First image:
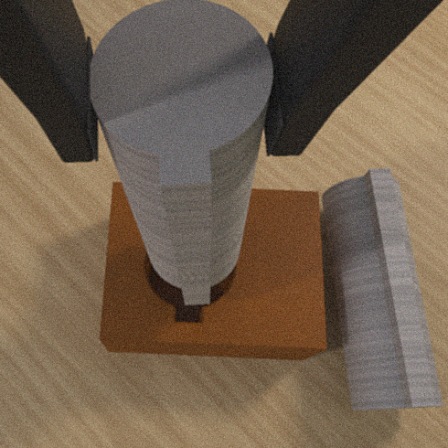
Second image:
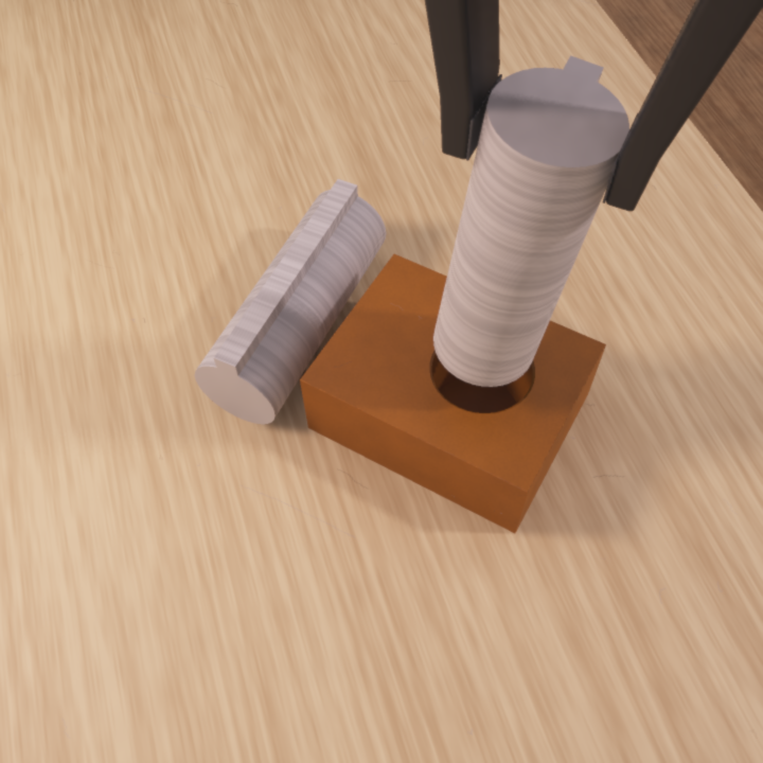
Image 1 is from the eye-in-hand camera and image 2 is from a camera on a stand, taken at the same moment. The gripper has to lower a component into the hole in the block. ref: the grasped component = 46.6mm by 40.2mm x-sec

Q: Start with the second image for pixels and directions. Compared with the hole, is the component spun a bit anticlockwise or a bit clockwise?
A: anticlockwise

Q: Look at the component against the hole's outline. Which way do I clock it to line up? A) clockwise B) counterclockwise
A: A

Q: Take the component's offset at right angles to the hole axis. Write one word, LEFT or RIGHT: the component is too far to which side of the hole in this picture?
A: LEFT

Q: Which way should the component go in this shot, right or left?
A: It should go right.

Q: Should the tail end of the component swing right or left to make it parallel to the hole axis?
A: Left

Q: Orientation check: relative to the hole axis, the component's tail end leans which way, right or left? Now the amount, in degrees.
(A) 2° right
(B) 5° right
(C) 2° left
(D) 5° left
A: B

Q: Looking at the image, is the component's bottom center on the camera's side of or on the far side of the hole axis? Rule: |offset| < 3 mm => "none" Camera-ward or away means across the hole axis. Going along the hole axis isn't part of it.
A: none

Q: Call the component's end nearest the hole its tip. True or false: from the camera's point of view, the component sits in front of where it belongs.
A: True
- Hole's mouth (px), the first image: [190, 264]
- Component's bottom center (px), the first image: [193, 245]
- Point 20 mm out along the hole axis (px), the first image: [193, 250]
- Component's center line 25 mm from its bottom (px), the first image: [192, 224]
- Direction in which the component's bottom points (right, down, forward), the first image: [0.07, 0.28, 0.96]
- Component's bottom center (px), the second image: [484, 342]
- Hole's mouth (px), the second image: [482, 368]
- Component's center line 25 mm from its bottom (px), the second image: [496, 305]
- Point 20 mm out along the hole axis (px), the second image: [486, 340]
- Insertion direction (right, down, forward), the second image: [0.01, 0.54, 0.84]
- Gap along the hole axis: 21.2 mm
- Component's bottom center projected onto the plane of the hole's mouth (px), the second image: [479, 372]
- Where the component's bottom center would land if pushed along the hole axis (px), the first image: [190, 260]
